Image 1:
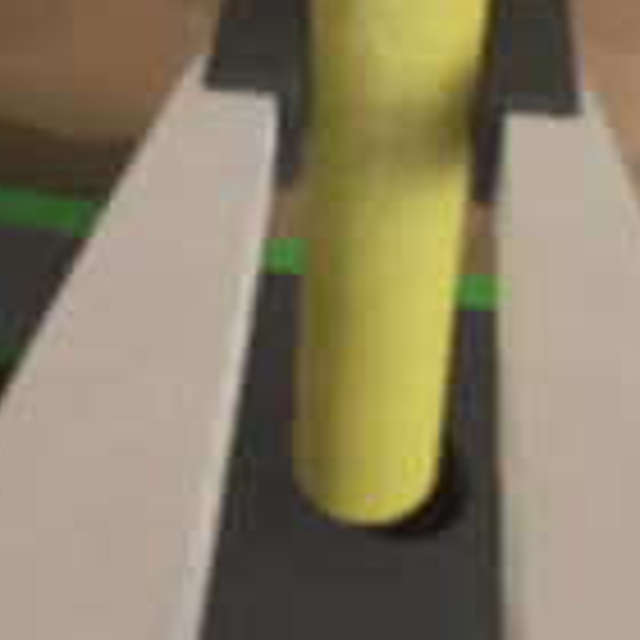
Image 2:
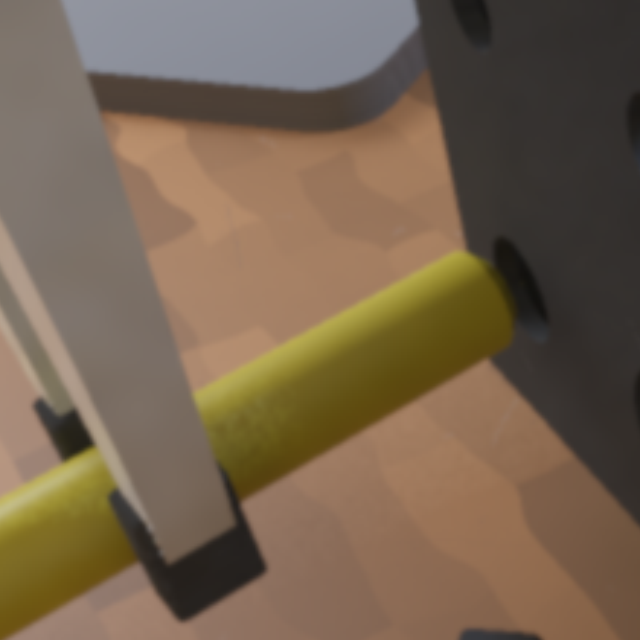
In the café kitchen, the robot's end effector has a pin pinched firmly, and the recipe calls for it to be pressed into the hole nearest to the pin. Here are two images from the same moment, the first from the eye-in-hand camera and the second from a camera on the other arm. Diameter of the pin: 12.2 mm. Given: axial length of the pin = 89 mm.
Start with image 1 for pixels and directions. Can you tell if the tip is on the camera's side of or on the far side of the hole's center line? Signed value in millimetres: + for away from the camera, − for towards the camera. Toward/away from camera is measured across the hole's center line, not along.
-5.0
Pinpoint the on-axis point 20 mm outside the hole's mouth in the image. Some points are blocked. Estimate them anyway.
x=445, y=325
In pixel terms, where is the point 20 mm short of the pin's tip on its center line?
x=375, y=312
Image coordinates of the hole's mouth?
x=399, y=472
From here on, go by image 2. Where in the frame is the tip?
x=494, y=292
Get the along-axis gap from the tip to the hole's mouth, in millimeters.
4.8
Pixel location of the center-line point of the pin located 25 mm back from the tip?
x=307, y=397
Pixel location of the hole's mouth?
x=520, y=289
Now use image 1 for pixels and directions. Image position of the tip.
x=363, y=473
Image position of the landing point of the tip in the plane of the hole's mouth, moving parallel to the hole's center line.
x=353, y=506
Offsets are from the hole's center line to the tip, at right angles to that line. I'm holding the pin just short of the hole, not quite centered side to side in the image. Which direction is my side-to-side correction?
Rightward.
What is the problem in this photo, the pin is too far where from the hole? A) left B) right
A
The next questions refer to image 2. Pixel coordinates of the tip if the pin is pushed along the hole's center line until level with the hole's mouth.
x=531, y=276
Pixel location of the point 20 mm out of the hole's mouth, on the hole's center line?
x=368, y=356
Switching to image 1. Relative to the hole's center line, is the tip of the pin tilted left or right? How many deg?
8° right
